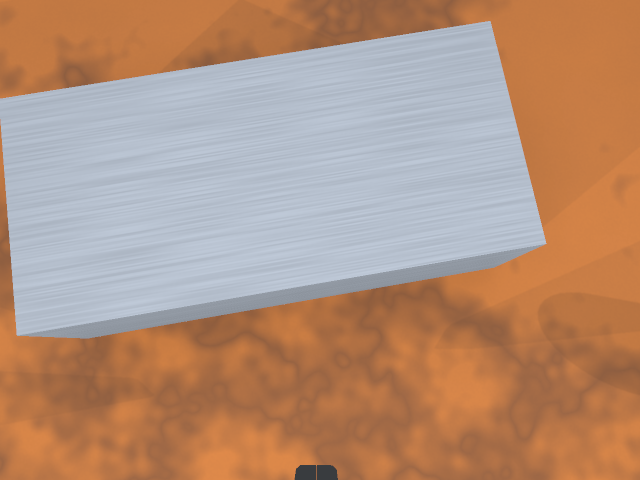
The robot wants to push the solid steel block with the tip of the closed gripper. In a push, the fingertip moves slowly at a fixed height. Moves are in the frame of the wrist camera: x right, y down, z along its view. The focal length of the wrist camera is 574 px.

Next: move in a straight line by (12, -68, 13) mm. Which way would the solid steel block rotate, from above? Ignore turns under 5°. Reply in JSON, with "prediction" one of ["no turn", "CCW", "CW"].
{"prediction": "CCW"}

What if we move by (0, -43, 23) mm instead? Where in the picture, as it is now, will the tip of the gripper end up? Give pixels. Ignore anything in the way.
(316, 293)
